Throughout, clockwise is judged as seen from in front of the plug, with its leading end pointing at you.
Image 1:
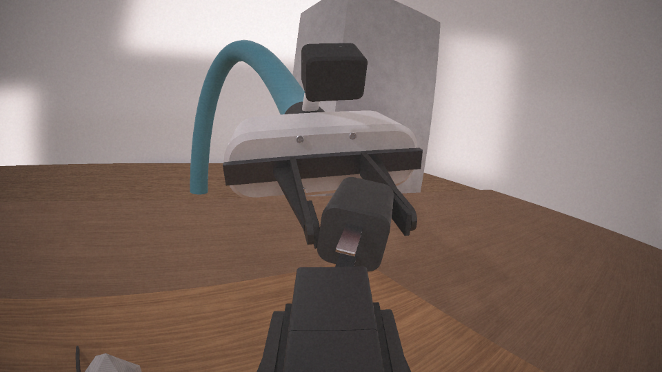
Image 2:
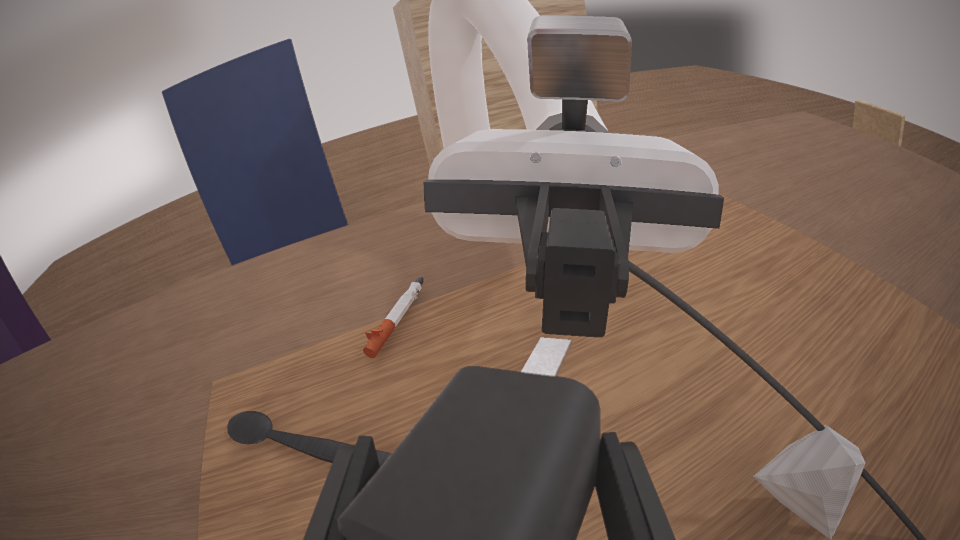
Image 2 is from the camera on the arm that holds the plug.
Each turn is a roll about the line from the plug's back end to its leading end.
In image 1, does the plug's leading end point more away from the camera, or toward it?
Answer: toward
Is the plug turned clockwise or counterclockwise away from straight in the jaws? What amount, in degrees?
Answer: clockwise, 10°
